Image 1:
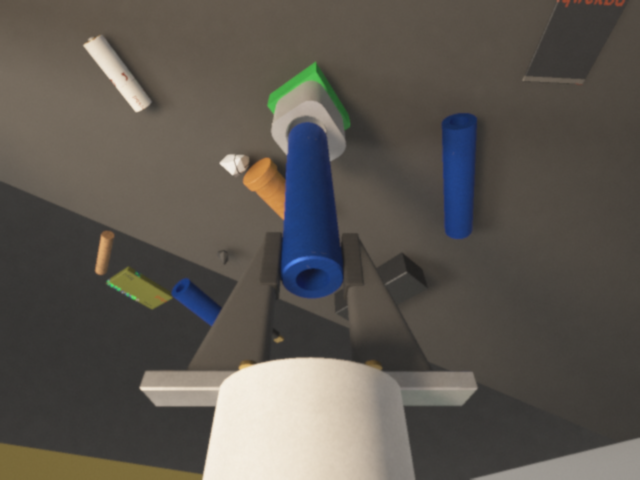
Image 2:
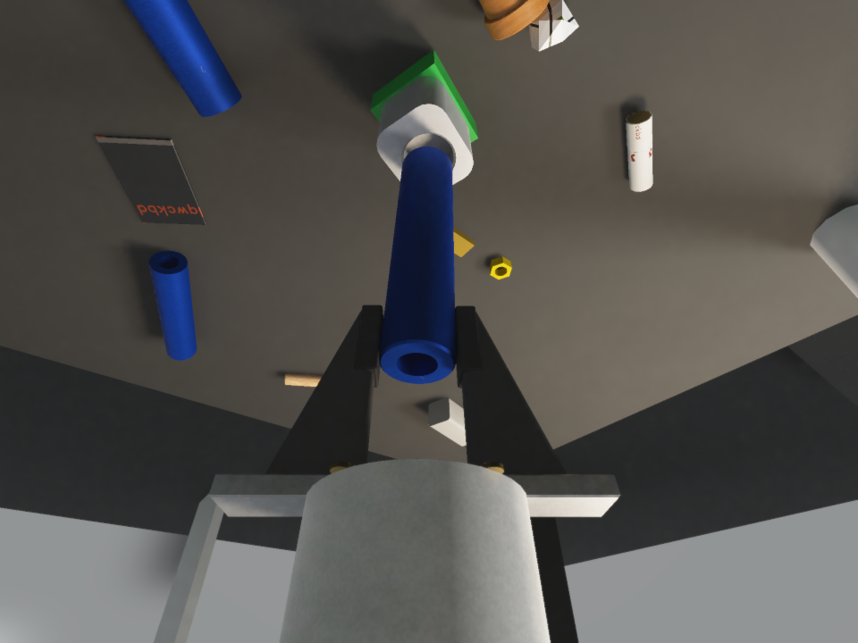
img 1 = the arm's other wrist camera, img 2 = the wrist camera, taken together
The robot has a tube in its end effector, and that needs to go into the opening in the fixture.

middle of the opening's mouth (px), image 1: (306, 135)
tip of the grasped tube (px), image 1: (307, 141)
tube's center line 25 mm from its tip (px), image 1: (308, 160)
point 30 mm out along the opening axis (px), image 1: (306, 159)
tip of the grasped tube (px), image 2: (427, 170)
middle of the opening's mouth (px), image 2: (428, 159)
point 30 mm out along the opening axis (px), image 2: (429, 191)
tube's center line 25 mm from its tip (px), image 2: (425, 198)
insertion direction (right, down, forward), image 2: [-0.01, -0.76, 0.65]
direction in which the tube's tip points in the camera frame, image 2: [0.03, -0.77, 0.64]
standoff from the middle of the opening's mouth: 9 mm
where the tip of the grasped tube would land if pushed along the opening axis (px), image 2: (427, 160)
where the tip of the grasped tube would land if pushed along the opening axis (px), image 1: (308, 134)
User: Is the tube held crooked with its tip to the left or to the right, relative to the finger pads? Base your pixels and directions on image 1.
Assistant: left
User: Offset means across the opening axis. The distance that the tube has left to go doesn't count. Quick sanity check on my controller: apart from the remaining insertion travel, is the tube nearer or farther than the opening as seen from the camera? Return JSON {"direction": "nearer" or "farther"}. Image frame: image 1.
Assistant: {"direction": "nearer"}
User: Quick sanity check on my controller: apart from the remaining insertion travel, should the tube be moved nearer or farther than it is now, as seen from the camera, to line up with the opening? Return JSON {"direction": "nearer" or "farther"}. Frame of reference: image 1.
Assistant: {"direction": "farther"}
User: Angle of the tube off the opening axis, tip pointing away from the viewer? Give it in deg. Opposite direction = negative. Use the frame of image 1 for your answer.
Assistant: 1
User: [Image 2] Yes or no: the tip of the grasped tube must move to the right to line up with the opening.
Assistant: yes
